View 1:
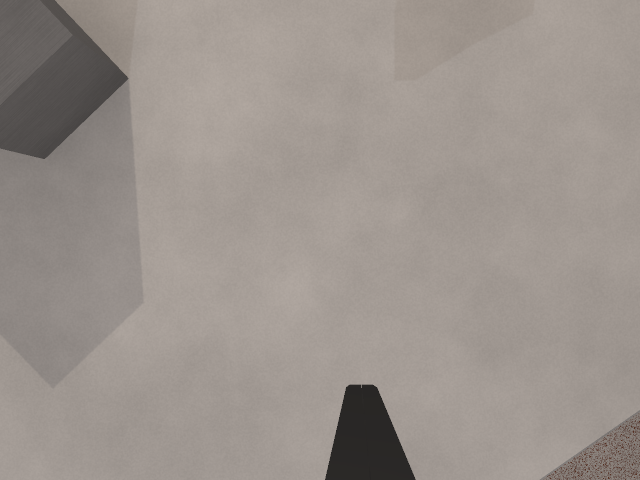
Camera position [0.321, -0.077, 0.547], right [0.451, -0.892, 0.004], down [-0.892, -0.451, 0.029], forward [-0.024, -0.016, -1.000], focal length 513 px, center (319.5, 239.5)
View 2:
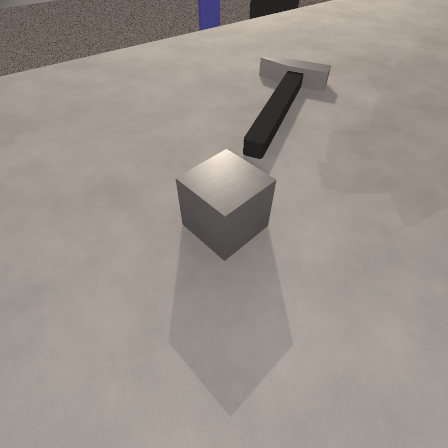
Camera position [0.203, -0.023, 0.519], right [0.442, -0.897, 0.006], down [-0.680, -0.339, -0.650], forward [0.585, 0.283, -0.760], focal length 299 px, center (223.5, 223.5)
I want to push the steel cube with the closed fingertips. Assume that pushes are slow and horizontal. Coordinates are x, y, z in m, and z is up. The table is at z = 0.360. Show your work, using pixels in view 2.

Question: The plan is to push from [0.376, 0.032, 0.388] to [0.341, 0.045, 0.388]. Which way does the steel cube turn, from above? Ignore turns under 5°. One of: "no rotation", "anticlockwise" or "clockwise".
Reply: Center of mass: [225, 204]
Path: [259, 154] to [223, 177]
Looking along the push, its line passes 0.015 m right of the center of mass.
Pushing on the right turns it counterclockwise.
Answer: anticlockwise
